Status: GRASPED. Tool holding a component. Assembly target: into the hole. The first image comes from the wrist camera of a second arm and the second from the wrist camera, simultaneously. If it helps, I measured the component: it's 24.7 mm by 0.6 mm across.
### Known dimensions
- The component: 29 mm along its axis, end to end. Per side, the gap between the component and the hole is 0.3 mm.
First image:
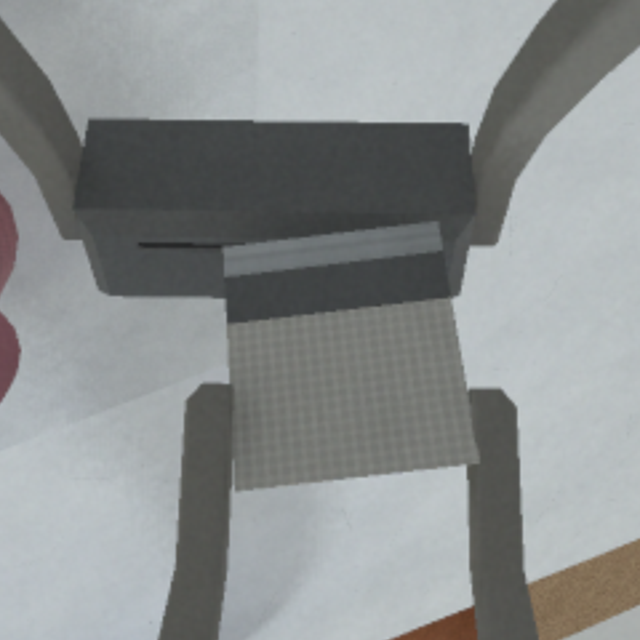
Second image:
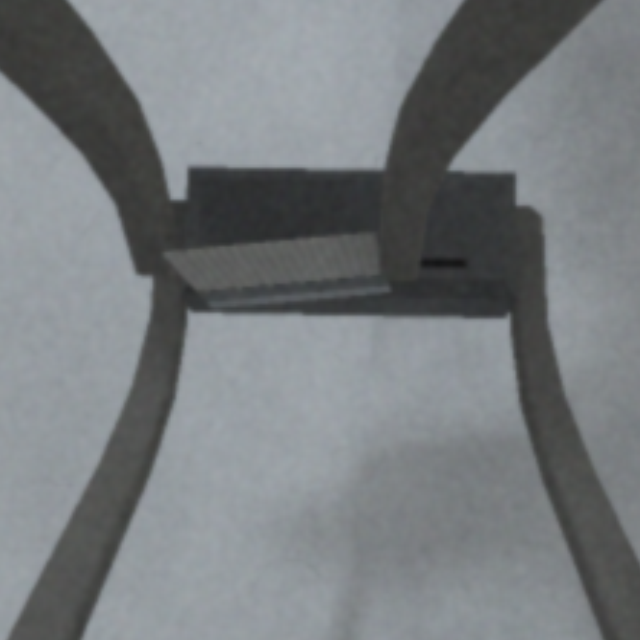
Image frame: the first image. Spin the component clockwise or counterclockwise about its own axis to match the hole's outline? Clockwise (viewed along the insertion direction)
Clockwise

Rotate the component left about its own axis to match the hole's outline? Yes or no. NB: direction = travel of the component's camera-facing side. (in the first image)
No

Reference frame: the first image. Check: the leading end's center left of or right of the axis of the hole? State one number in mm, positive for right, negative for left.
10.0

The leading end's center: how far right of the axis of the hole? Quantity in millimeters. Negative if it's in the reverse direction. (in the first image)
10.0

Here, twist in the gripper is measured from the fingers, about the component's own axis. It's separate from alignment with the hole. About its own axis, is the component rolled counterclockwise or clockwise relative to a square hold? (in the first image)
Counterclockwise

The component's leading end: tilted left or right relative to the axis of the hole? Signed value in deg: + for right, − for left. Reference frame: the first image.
-6

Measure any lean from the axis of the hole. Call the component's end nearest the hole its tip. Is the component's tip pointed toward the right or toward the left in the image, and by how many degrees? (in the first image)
Toward the left, 6°

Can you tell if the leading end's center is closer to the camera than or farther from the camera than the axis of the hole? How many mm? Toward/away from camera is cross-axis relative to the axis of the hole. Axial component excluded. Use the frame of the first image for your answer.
Closer, 6.3 mm

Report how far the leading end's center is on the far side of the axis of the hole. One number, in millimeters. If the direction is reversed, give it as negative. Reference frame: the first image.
-6.3
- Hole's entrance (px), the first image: (244, 248)
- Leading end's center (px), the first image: (330, 235)
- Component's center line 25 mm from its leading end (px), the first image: (353, 440)
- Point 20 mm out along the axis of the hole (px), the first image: (234, 401)
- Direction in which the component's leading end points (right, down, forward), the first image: [-0.09, -0.82, 0.57]
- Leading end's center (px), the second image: (300, 298)
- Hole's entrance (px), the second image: (375, 262)
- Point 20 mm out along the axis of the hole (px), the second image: (381, 223)
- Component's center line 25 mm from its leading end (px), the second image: (273, 252)
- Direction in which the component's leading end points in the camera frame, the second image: [0.10, 0.26, 0.96]
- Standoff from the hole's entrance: 1.8 mm
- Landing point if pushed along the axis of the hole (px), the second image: (301, 301)
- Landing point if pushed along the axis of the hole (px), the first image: (330, 222)
